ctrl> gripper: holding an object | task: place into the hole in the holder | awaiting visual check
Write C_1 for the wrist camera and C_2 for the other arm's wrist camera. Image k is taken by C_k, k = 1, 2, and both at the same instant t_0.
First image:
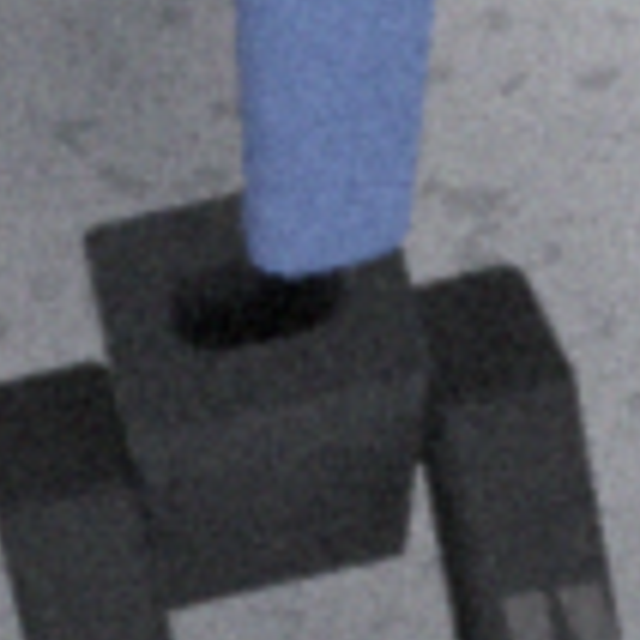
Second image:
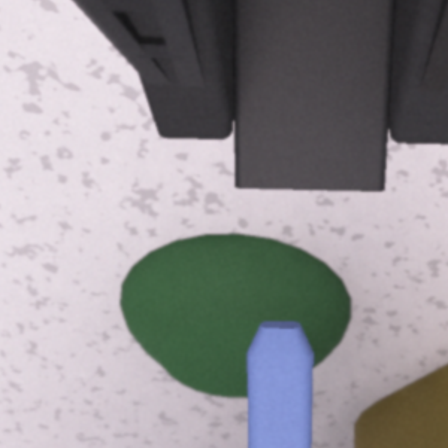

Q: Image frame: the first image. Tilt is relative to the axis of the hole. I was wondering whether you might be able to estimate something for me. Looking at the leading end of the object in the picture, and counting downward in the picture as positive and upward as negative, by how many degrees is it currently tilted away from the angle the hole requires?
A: -2°

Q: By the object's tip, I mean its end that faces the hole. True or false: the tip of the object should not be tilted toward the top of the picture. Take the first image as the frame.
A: True

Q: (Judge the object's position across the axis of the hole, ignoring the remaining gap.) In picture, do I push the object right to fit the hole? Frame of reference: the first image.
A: No

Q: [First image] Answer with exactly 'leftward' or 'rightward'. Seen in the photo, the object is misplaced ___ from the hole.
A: rightward

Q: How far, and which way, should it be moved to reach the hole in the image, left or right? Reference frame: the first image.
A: 4.0 mm left

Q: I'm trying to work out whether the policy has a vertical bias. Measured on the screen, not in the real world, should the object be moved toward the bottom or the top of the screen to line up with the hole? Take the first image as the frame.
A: Top

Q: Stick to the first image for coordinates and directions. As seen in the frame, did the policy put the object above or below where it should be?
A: Below

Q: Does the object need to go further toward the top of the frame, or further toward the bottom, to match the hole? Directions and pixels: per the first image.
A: Further toward the top
